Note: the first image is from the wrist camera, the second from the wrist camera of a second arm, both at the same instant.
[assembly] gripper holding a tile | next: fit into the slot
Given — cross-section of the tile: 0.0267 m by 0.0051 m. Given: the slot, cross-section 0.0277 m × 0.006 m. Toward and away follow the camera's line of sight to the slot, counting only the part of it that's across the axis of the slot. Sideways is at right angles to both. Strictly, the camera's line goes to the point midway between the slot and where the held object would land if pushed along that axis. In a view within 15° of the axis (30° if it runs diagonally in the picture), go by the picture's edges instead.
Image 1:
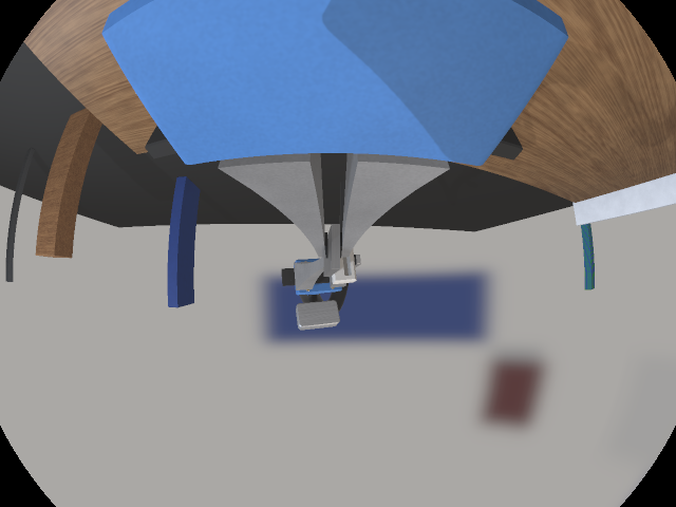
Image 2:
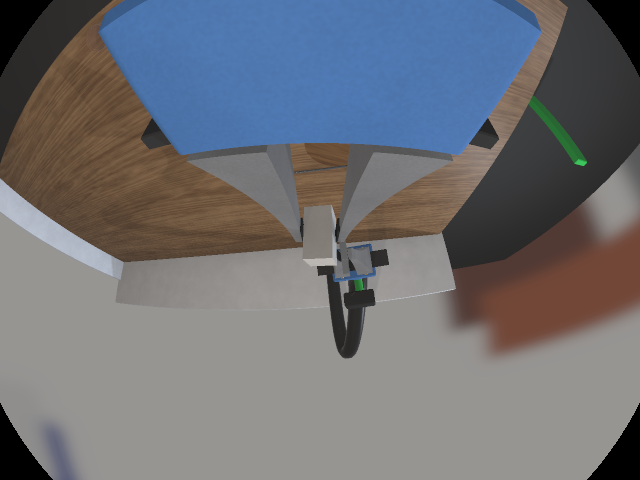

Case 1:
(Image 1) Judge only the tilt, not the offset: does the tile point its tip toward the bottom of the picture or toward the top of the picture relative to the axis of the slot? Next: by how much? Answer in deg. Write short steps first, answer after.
Tip at [327, 260]
50 mm back along its center line: [334, 248]
If it were straight, that would be at [328, 246]
The difference has a component of 1.2 px toward the bottom of the picture
At about 1.62 px/mm, that's 1.2 / 1.62 = 0.7 mm
Its rear end leans asin(0.7 / 50) = 1° that way, so its tip points toward the top of the picture
=> up, 1 deg

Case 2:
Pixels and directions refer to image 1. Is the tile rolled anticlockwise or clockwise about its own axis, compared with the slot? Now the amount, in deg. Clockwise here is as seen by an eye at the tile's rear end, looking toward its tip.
clockwise, 6 deg

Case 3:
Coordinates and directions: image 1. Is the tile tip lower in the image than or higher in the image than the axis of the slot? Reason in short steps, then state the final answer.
Tip at [327, 260], slot at [346, 259]
Gap along the axis ≈ 3.6 mm
Pushed straight in, it lands at [326, 261]
Its miss has a component of 2.2 px toward the bottom of the picture
Scale that way ≈ 1.19 px/mm
Offset = 2.2 / 1.19 = 1.8 mm
=> lower

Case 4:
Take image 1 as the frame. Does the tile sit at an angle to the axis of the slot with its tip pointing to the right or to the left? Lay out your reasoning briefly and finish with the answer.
Tip at [327, 260]
50 mm back along its center line: [334, 248]
If it were straight, that would be at [328, 246]
The difference has a component of 5.5 px to the right
At about 1.66 px/mm, that's 5.5 / 1.66 = 3.3 mm
Its rear end leans asin(3.3 / 50) = 4° that way, so its tip points to the left
=> left
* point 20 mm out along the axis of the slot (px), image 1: [349, 254]
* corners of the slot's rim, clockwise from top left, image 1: [341, 243], [348, 242], [351, 275], [344, 275]
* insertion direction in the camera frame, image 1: [-0.07, 0.19, 0.98]
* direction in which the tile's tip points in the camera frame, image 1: [-0.14, 0.17, 0.98]
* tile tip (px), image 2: [342, 242]
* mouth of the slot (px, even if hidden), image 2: [320, 242]
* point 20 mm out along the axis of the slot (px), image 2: [324, 249]
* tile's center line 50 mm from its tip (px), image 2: [344, 259]
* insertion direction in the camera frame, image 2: [-0.19, -0.31, -0.93]
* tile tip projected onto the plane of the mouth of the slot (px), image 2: [342, 241]

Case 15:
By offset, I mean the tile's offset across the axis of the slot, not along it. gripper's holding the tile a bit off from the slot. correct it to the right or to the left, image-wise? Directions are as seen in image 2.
to the left
